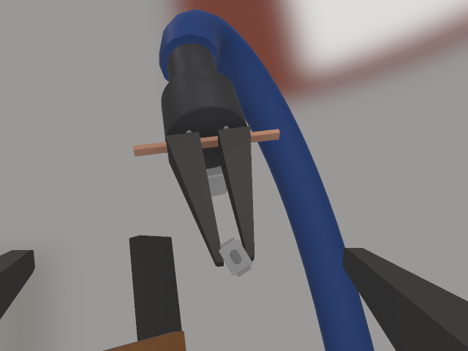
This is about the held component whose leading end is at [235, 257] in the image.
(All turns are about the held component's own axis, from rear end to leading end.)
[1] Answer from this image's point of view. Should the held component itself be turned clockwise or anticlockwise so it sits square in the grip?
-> Clockwise

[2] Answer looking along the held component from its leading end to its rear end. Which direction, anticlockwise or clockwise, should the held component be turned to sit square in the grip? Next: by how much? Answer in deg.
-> Clockwise, 22.2°

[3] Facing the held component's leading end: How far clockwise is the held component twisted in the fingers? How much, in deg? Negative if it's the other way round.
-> -22.2

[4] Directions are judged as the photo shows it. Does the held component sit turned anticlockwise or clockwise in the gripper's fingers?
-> Anticlockwise
